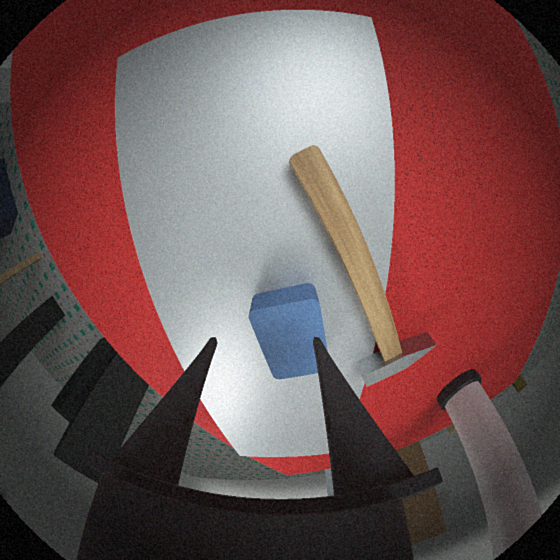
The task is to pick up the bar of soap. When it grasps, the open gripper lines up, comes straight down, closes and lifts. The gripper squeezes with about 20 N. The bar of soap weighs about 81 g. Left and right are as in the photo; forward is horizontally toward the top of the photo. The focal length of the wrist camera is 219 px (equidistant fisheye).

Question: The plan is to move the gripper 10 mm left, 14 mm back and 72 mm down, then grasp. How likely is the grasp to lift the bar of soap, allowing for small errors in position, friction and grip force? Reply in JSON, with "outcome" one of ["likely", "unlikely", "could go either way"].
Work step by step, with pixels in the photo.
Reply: Open fingertips: (229, 293) and (288, 292)
Their height above the table: -1 mm
Way in: a finger hits the bar of soap at (289, 311).
Answer: {"outcome": "unlikely"}
